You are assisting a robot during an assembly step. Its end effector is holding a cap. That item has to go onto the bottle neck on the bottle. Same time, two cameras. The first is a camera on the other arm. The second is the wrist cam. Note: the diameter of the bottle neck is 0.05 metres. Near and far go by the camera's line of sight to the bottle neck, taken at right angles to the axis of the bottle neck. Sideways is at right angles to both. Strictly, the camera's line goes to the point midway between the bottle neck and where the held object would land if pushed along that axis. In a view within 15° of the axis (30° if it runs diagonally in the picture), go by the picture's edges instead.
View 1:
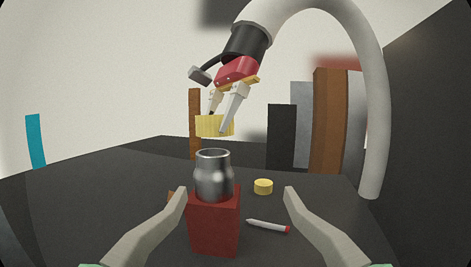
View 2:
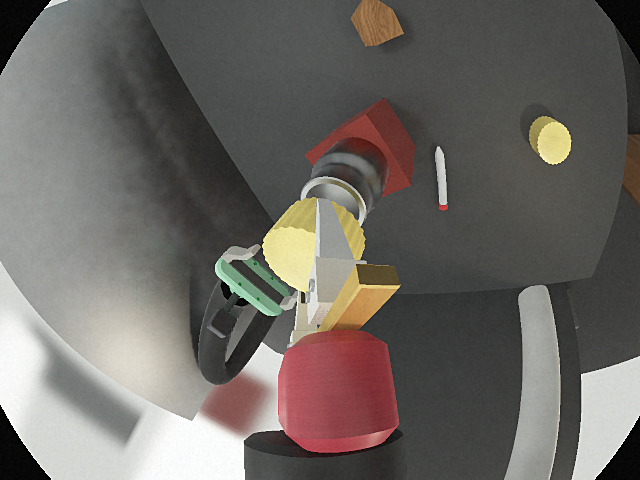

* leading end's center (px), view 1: (215, 134)
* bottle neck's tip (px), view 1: (212, 152)
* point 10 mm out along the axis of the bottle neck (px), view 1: (212, 145)
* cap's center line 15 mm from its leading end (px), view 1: (214, 124)
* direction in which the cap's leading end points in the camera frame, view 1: [0.02, 0.99, 0.11]
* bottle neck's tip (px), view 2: (331, 208)
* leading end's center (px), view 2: (323, 234)
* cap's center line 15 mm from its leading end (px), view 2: (313, 250)
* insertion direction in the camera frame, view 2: [0.37, -0.67, 0.65]
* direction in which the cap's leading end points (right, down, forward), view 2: [0.36, -0.63, 0.69]
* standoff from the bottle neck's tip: 2.48 cm
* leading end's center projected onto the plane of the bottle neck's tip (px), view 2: (336, 211)
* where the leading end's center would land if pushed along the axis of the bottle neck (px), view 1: (215, 151)
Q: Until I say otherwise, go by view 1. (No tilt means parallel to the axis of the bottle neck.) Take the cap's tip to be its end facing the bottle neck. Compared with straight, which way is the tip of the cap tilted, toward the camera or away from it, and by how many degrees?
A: Toward the camera, 3°
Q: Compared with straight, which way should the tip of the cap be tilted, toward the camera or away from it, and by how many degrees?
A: Away from the camera, 3°
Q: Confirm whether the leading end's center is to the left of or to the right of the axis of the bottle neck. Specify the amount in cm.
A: 0.39 cm right
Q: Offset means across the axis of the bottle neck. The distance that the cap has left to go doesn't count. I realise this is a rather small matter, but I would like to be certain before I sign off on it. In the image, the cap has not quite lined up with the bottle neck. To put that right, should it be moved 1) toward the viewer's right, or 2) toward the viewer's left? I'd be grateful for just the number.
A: 2
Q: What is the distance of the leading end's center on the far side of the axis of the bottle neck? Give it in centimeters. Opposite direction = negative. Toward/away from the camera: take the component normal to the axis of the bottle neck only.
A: 0.05
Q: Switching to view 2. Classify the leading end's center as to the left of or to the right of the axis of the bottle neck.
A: right
